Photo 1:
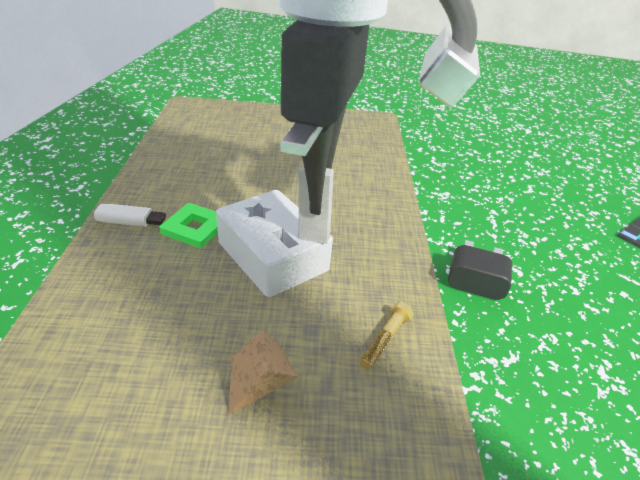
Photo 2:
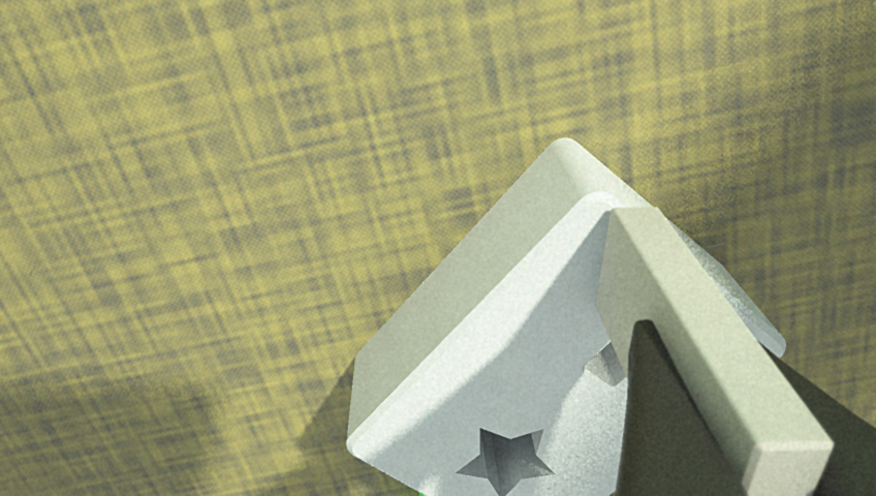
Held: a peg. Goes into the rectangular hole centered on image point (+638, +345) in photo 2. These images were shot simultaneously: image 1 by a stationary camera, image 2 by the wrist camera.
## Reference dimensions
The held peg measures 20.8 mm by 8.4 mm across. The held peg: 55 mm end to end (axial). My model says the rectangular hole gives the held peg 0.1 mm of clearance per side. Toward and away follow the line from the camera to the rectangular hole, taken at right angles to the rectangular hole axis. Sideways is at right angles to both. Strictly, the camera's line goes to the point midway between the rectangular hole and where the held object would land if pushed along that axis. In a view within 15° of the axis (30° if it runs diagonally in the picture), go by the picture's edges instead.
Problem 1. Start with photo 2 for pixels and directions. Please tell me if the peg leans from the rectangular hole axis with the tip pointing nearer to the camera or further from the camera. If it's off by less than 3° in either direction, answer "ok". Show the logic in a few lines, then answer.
If it were straight, the peg would be seen about 33° from end-on
It's seen about 35° from end-on
Its back end leans 35 - 33 = 2° further from the camera, so its tip points nearer to the camera
=> ok
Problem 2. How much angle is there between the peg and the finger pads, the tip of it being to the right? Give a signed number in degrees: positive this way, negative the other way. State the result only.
-1
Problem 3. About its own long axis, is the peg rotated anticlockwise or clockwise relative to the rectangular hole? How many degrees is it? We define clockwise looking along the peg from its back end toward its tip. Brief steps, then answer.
Across its tip, its midline runs from (605, 258) to (644, 258)
Matched to the rectangular hole, that would run from (611, 247) to (638, 268)
So it's rolled about 38° anticlockwise
=> anticlockwise, 38°
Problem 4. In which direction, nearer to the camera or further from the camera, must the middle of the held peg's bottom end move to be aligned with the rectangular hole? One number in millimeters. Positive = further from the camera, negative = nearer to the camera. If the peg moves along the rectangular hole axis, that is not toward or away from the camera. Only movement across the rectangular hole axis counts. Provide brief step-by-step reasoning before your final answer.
Photo 2: tip at (625, 258), rectangular hole at (638, 345)
Photo 1: tip at (314, 238), rectangular hole at (285, 237)
Let g be the gap along the axis, d the offset away from photo 2's camera, and s the offset to the right in photo 2
s ≈ 5.5 mm
In photo 2 it looks -14.6 mm out along the axis: 0.64 g + 0.77 d - 0.02 s = -14.6
In photo 1 it looks 0.2 mm out along the axis: 0.78 g - 0.16 d - 0.6 s = 0.2
Solving: g = 0.5 mm, d = -19.3 mm
=> +19.3
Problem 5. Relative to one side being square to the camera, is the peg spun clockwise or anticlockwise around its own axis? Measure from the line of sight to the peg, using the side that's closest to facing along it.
clockwise
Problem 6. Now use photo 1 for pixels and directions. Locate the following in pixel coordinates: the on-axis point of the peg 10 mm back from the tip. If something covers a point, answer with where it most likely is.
(314, 226)
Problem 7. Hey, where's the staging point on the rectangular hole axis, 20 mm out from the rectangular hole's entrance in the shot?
(286, 214)
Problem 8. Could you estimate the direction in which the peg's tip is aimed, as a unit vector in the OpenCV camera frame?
[-0.03, 0.78, 0.62]
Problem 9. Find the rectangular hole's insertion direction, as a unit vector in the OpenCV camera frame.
[-0.07, 0.78, 0.62]
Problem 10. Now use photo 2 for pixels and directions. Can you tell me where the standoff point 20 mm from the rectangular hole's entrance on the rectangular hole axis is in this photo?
(674, 415)
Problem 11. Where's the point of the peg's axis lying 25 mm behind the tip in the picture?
(674, 344)
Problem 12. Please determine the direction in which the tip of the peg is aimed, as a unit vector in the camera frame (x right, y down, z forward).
[-0.05, -0.49, 0.87]
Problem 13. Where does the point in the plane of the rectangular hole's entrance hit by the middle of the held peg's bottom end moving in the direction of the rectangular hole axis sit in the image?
(624, 256)
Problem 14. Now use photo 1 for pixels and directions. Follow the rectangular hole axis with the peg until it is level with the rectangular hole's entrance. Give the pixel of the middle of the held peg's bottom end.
(314, 238)
